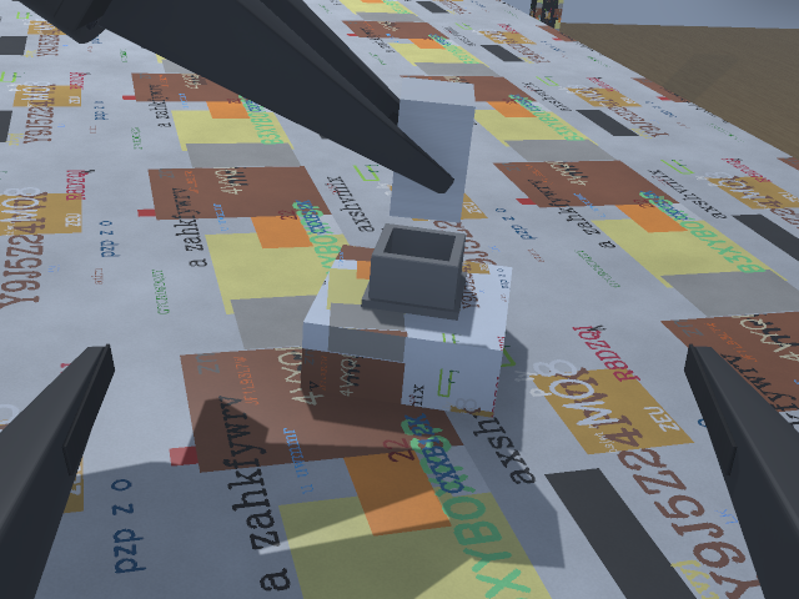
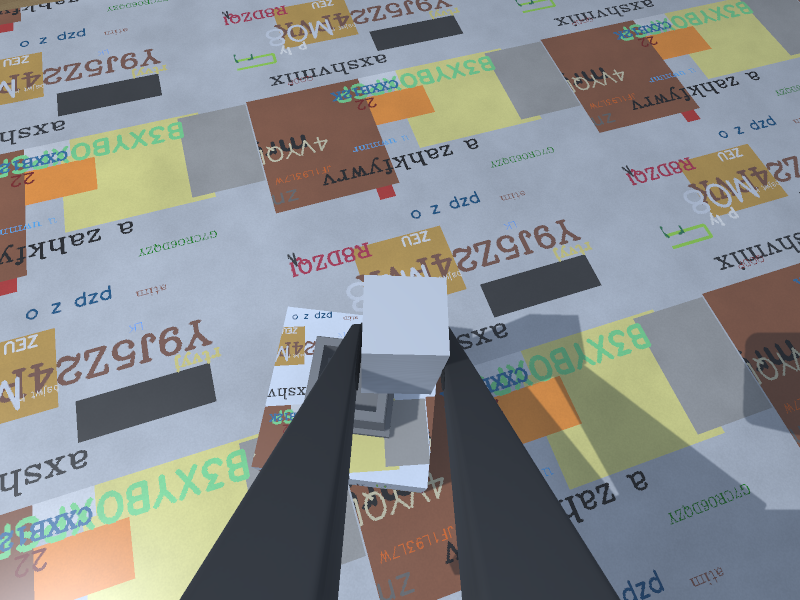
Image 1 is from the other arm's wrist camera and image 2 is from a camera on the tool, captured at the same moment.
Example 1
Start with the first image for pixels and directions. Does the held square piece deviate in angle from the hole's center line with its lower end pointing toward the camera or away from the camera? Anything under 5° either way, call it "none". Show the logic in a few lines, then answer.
If it were straight, the held square piece would be seen about 69° from end-on
It's seen about 66° from end-on
Its tail end leans 69 - 66 = 3° toward the camera, so its lower end points away from the camera
=> none
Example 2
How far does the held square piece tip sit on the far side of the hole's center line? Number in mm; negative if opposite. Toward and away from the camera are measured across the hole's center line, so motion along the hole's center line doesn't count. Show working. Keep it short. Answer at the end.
The first image: lower end at (425, 204), hole at (420, 243)
The second image: lower end at (396, 360), hole at (349, 377)
Let g be the gap along the axis, d the offset away from the first image's camera, and s the offset to the right in the first image
s ≈ 0.3 mm
In the first image it looks 12.9 mm out along the axis: 0.92 g + 0.4 d = 12.9
In the second image it looks 16.5 mm across the axis (right is positive): -0.96 d + 0.28 s = 16.5
Solving: g = 21.5 mm, d = -17.1 mm
=> -17.1
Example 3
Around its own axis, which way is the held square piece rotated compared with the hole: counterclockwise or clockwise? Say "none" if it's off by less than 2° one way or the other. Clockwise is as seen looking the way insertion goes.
Counterclockwise
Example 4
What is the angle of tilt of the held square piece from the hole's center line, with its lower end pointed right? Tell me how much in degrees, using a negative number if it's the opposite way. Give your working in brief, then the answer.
Lower end at (425, 204)
30 mm back along its center line: (435, 117)
If it were straight, that would be at (434, 116)
The difference has a component of 1.1 px right
At about 3.18 px/mm, that's 1.1 / 3.18 = 0.3 mm
Its tail end leans asin(0.3 / 30) = 1° that way, so its lower end points left
=> -1
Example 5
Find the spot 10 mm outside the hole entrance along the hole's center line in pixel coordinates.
(423, 217)
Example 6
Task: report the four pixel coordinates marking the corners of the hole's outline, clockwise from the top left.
(393, 227), (455, 235), (449, 261), (383, 252)
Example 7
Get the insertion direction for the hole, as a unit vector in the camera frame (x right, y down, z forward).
[-0.08, 0.89, 0.45]
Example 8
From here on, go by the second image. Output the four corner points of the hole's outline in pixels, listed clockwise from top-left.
(324, 344), (384, 351), (375, 412), (312, 404)
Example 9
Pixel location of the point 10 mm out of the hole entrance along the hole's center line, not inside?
(347, 369)
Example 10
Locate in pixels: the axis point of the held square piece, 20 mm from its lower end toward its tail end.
(400, 338)
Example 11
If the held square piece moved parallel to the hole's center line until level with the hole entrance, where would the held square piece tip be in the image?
(395, 378)
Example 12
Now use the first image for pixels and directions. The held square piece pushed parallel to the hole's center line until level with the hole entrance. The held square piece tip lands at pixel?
(419, 264)
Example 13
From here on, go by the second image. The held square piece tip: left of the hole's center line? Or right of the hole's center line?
Right
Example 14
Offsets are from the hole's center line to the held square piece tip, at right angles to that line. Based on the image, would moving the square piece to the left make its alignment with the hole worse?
No
